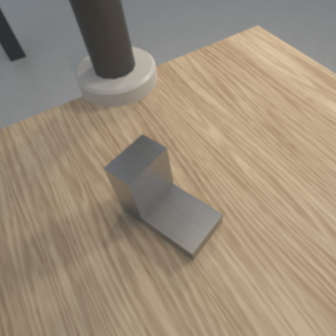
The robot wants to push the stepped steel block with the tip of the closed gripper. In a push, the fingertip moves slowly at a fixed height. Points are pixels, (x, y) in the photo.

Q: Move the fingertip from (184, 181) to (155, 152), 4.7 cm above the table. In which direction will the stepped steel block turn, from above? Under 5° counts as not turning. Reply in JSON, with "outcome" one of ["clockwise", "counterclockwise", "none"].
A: {"outcome": "counterclockwise"}
